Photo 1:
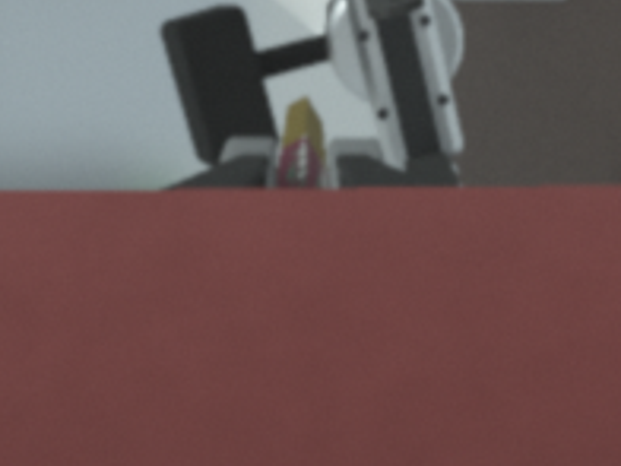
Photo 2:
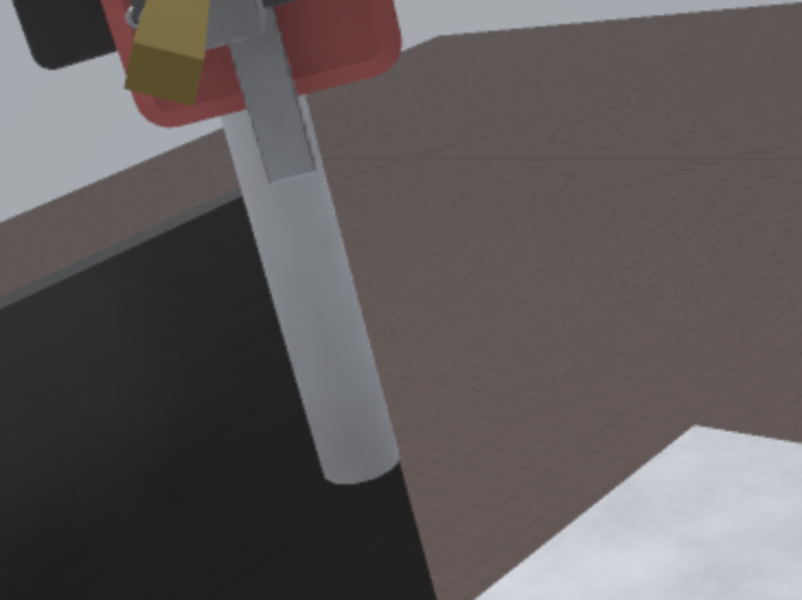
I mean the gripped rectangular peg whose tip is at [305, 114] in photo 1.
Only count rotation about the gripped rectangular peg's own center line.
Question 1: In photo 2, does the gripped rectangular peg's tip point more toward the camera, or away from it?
Toward
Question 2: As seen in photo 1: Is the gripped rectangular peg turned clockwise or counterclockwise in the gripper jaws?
Counterclockwise
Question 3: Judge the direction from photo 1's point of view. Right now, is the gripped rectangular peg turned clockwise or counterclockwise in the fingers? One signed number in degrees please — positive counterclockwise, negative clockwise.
29
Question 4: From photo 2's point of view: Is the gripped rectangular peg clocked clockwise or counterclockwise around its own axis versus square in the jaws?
Clockwise
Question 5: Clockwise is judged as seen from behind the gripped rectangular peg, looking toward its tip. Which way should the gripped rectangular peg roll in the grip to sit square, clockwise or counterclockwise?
Clockwise
